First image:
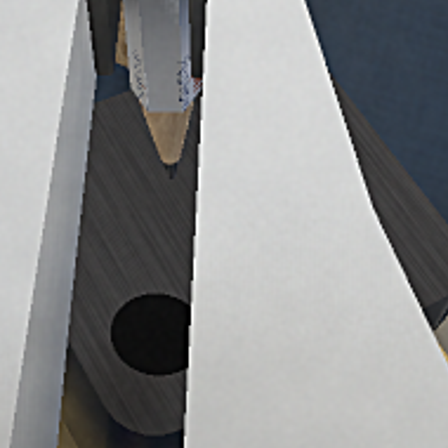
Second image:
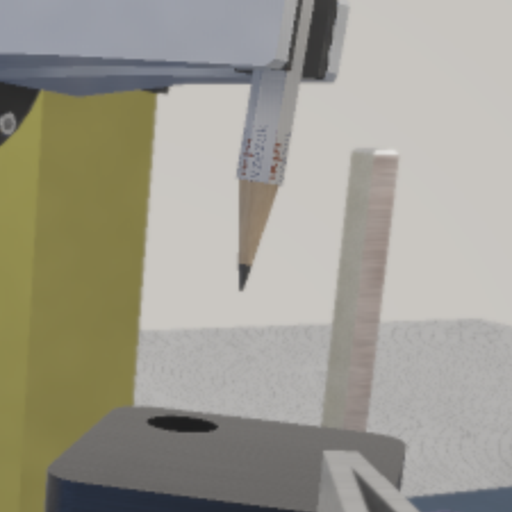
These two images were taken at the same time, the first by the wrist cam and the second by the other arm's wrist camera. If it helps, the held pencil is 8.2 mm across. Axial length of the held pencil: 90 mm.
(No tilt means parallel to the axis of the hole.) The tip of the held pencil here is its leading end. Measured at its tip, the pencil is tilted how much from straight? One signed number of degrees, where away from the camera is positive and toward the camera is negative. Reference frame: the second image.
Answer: -4.8°

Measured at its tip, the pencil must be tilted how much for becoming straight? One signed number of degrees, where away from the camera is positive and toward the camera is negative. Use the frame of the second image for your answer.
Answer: +4.8°

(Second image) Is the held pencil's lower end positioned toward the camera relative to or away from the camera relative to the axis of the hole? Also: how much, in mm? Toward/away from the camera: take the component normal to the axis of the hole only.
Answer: toward, 6.1 mm

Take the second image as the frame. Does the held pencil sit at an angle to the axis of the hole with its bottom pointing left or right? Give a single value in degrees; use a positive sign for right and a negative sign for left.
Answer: -4.2
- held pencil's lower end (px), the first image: (171, 176)
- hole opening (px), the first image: (157, 333)
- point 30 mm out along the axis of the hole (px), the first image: (174, 227)
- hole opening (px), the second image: (182, 424)
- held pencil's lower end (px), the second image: (240, 291)
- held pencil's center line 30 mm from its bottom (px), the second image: (270, 114)
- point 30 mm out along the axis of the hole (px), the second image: (196, 258)
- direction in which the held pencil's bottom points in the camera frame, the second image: [-0.15, 0.97, 0.20]
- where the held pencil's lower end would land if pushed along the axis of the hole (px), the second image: (227, 435)
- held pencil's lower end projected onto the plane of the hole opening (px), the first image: (157, 271)
